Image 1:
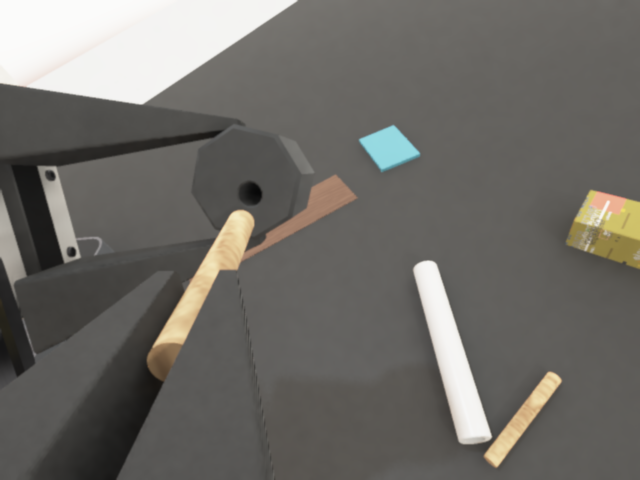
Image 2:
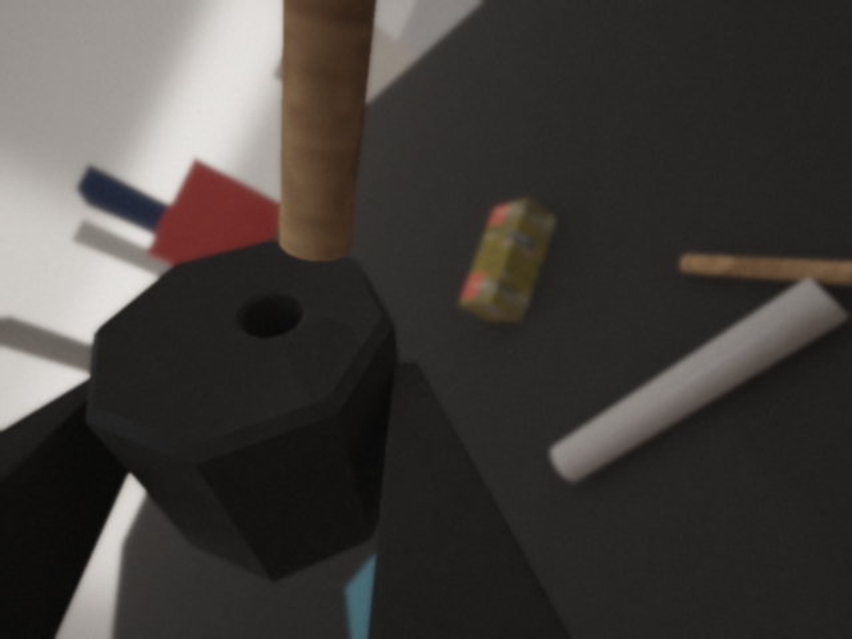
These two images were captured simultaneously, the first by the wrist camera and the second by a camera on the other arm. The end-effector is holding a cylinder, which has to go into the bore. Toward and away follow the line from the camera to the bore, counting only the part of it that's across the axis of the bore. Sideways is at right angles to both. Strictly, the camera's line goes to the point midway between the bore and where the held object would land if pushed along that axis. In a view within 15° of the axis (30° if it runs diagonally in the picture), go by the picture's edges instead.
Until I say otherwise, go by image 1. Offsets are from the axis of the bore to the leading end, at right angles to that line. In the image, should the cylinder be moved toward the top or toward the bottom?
Top

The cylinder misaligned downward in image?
Yes

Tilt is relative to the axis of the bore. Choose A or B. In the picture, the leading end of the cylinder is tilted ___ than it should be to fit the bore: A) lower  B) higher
B

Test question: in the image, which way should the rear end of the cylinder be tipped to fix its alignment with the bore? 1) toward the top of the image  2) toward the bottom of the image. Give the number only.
1

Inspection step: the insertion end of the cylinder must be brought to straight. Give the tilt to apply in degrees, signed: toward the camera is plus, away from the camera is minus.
5°
